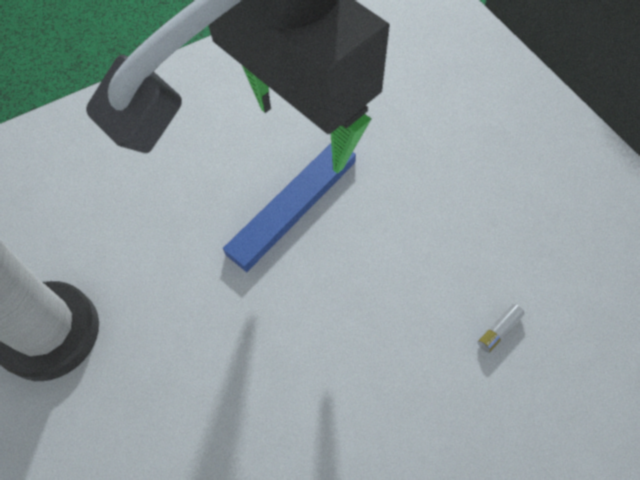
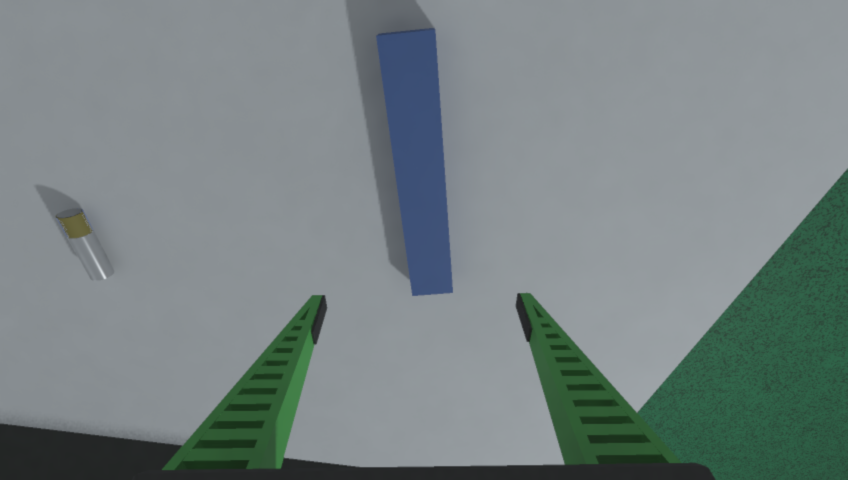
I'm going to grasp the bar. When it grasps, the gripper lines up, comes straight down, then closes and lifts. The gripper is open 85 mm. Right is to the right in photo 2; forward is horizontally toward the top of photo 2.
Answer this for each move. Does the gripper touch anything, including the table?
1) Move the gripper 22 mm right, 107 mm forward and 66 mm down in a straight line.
No
